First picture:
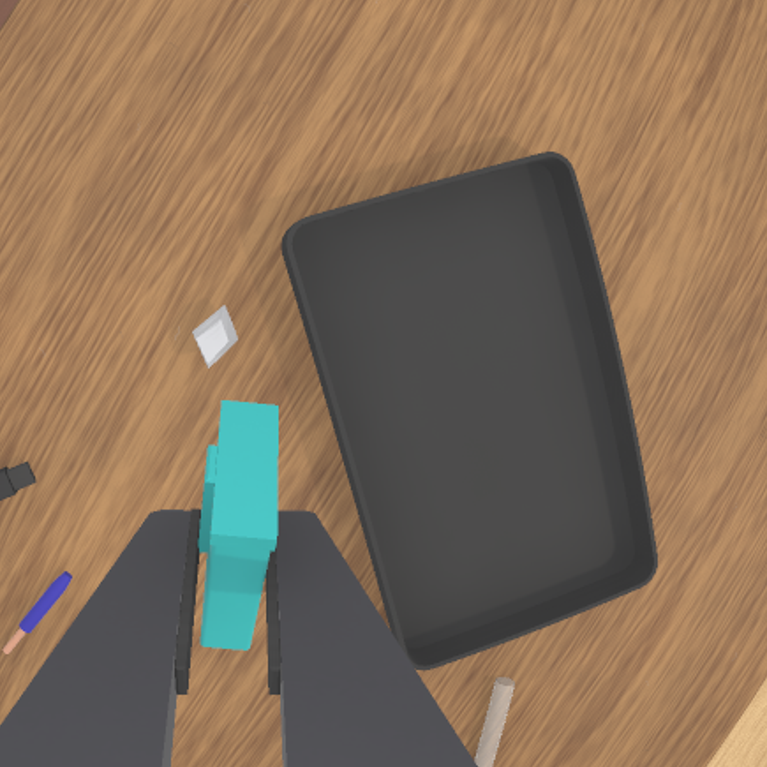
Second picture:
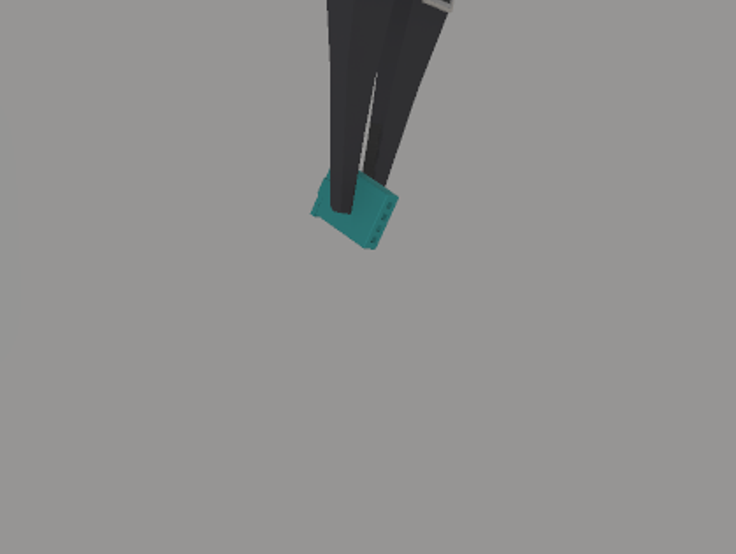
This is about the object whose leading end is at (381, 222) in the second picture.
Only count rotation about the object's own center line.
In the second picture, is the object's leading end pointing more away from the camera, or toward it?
Toward
